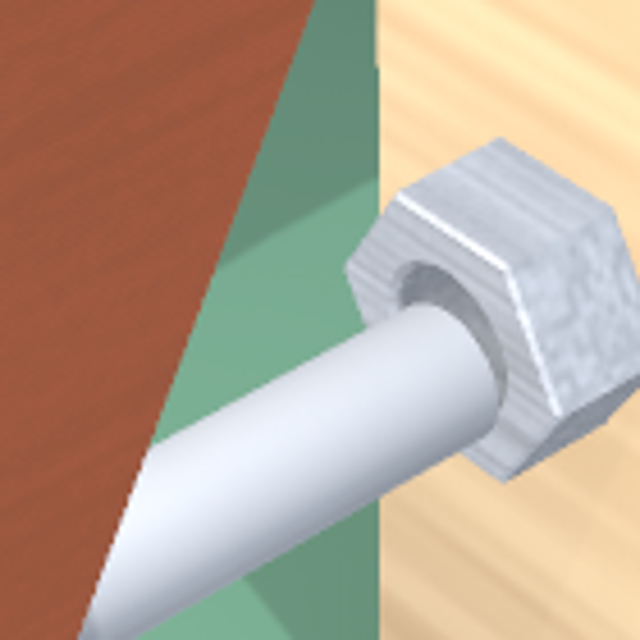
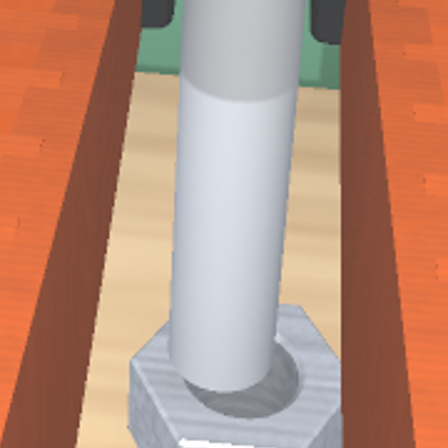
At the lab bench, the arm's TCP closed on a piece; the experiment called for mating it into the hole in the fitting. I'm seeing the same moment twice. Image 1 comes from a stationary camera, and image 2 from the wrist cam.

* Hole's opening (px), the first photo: (446, 341)
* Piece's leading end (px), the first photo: (446, 371)
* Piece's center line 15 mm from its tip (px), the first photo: (280, 464)
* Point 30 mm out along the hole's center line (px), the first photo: (106, 532)
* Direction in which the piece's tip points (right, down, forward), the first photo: [0.80, -0.41, 0.44]
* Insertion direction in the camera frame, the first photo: [0.80, -0.42, 0.43]
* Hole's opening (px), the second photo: (242, 368)
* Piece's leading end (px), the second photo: (221, 349)
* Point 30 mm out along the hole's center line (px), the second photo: (264, 128)
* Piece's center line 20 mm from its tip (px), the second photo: (231, 194)
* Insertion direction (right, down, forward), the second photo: [-0.03, 0.88, 0.47]
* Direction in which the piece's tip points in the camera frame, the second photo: [-0.02, 0.87, 0.48]
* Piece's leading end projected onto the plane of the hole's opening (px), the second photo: (219, 365)
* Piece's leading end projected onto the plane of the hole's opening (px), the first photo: (469, 358)

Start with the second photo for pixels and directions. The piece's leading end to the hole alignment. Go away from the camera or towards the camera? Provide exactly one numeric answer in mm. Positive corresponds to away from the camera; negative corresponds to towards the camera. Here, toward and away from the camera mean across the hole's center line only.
-0.1

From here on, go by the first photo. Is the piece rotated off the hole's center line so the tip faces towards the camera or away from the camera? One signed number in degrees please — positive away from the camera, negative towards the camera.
1.0

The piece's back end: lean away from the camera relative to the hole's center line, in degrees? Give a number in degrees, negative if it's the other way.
-1.0
